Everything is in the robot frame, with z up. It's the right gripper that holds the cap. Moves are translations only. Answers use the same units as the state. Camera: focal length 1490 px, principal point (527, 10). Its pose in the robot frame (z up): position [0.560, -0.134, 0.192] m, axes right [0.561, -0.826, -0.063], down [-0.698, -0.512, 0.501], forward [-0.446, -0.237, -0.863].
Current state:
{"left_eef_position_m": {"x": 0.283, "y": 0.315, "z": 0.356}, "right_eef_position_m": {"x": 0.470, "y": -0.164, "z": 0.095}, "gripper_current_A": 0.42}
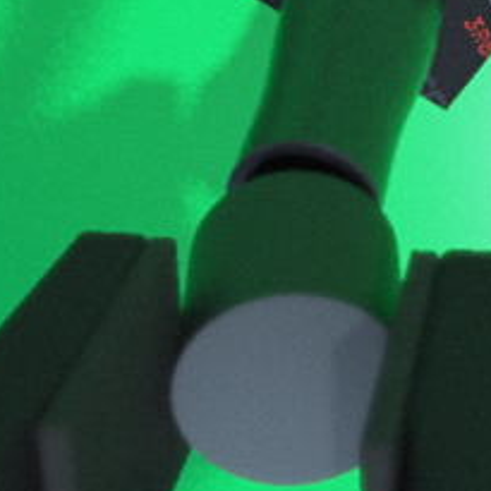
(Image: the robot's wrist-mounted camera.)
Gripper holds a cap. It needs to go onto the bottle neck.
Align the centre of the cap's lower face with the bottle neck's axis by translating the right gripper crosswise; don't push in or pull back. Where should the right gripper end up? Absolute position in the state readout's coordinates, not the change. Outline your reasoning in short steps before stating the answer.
Now at {"x": 0.470, "y": -0.164, "z": 0.095}
Move by {"x": -0.002, "y": 0.000, "z": 0.000}
x: 0.470 - 0.002 = 0.468
y: -0.164 + 0.000 = -0.164
z: 0.095 + 0.000 = 0.095
=> {"x": 0.468, "y": -0.164, "z": 0.095}
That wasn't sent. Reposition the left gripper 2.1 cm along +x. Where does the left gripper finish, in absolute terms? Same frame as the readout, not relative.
{"x": 0.304, "y": 0.315, "z": 0.356}
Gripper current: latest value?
0.42 A
